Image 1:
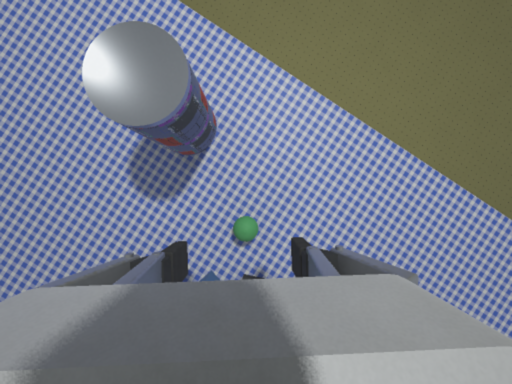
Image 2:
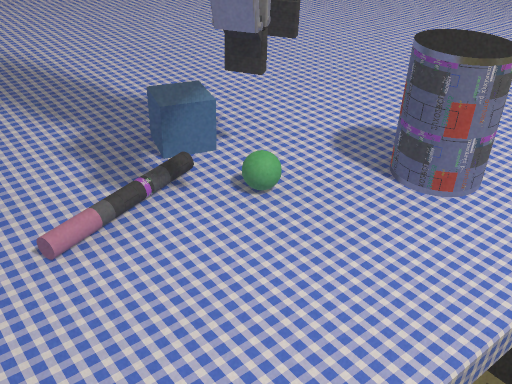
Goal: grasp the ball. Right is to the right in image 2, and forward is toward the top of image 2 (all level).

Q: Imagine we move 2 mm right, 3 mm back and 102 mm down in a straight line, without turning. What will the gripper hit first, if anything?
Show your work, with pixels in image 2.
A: Path of the gripper's tip: (264, 51) to (262, 182)
Height above the table: 108 mm to 5 mm
Nothing is in the way.
Answer: Nothing
